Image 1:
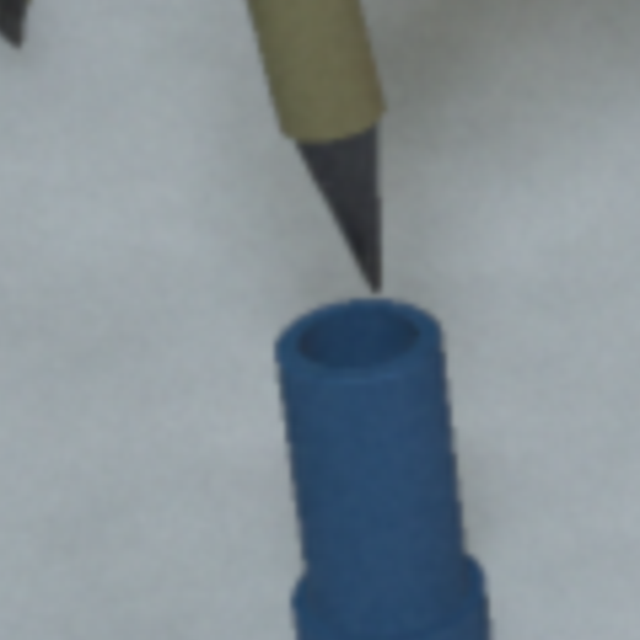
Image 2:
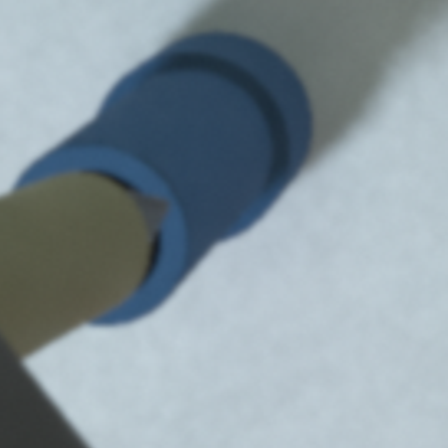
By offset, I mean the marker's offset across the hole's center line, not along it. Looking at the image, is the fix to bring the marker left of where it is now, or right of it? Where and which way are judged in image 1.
The fix is to bring it left.

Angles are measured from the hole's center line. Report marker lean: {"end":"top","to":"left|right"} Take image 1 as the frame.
{"end":"top","to":"left"}

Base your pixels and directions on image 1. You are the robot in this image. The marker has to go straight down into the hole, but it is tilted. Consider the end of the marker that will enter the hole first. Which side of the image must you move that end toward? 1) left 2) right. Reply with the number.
1

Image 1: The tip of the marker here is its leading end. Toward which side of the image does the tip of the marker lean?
Right

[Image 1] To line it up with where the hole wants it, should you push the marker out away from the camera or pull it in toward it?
Pull in

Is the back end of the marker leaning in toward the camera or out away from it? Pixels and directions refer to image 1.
away
